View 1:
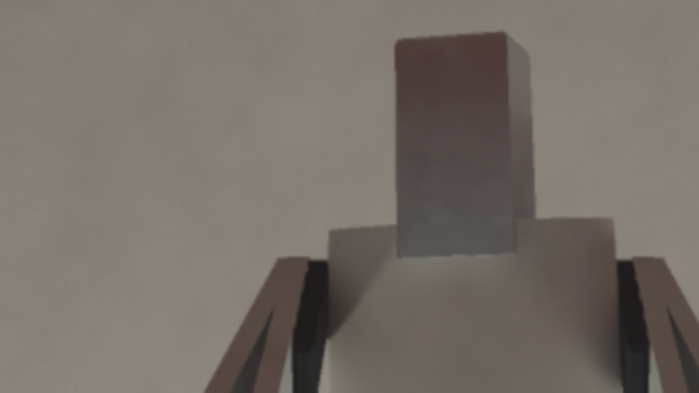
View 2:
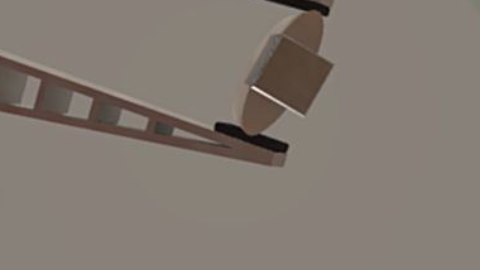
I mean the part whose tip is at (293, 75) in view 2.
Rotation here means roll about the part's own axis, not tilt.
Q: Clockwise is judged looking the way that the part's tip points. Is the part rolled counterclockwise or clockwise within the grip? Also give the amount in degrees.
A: 13.6° counterclockwise

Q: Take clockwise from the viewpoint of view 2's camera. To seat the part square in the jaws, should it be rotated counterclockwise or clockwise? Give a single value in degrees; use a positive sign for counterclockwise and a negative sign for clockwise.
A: 13.6

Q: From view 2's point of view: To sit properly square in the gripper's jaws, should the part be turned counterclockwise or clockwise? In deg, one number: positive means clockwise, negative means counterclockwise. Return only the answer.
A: -13.6

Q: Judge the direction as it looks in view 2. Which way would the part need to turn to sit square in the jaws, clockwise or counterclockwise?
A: Counterclockwise
